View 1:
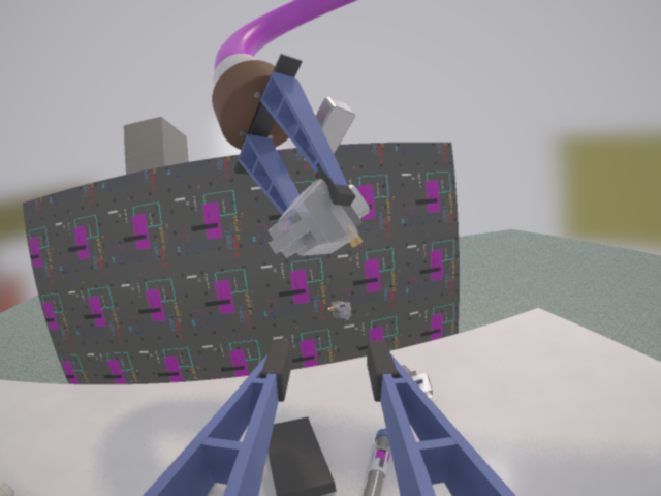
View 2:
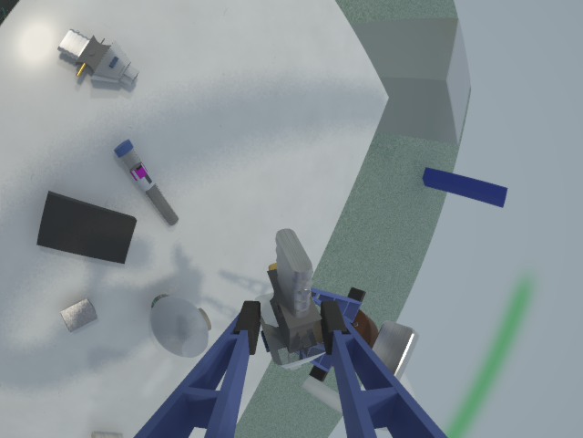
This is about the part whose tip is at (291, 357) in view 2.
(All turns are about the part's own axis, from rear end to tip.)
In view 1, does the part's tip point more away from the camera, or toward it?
Toward
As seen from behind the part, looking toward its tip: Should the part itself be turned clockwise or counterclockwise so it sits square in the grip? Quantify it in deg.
Clockwise, 19°
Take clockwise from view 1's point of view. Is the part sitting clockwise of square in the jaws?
Yes
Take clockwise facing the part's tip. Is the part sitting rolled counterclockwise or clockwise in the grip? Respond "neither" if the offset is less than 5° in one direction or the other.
Clockwise
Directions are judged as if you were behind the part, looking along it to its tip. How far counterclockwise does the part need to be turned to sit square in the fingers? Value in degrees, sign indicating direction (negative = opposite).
-19
